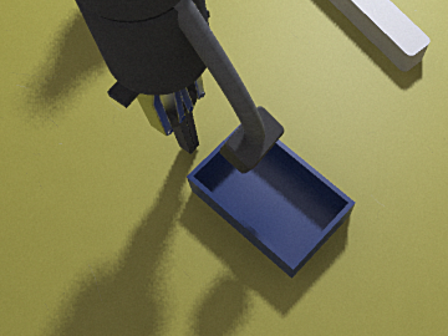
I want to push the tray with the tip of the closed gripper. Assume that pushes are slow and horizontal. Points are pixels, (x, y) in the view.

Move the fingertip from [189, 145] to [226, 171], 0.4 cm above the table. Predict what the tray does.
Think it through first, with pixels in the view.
In the view, it goes mostly right.
The center of mass is at [270, 198].
The push's line passes through the center of mass.
Pushing right, through the center of mass, slides it with almost no turn.
Answer: It slides along with almost no turn.
